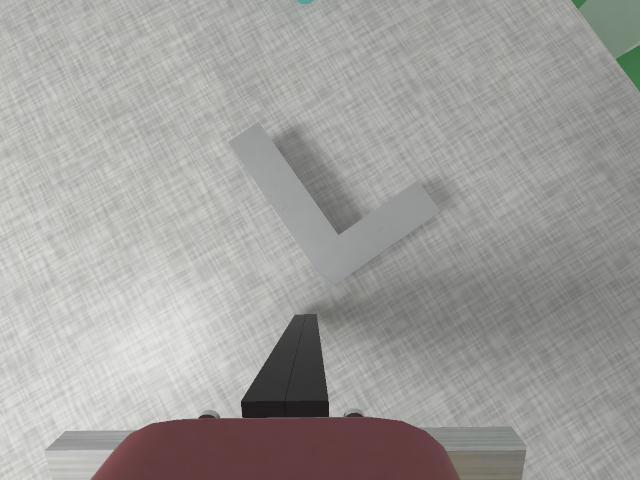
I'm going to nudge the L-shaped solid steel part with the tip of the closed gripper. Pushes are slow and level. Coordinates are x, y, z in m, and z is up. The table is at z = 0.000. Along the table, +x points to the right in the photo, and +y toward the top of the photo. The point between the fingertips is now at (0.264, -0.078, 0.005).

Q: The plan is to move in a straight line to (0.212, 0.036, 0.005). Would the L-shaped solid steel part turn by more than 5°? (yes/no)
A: no

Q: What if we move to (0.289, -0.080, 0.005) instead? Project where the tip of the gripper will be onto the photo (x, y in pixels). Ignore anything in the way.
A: (350, 321)
